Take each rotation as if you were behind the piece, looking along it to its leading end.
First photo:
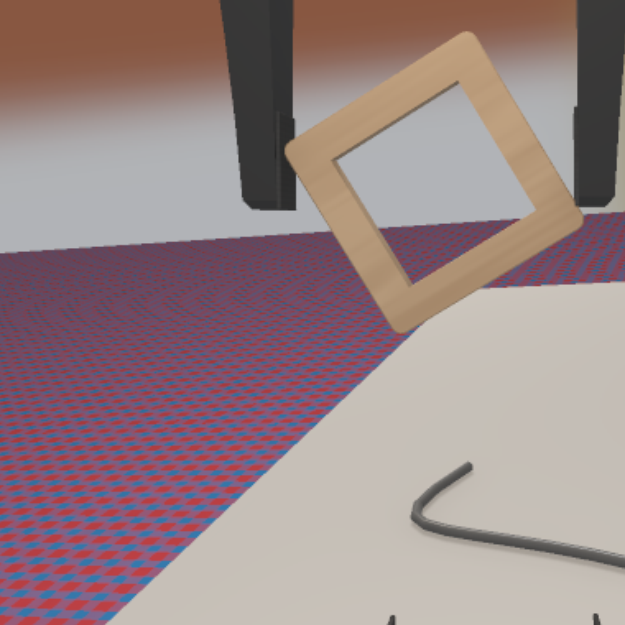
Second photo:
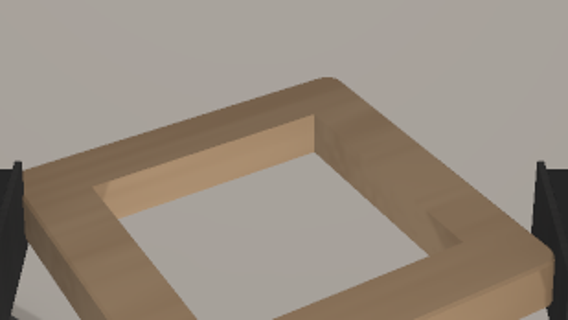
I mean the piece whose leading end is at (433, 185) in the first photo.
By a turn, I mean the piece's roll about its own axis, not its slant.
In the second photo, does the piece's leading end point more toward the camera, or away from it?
toward
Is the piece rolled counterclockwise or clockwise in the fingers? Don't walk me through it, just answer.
clockwise
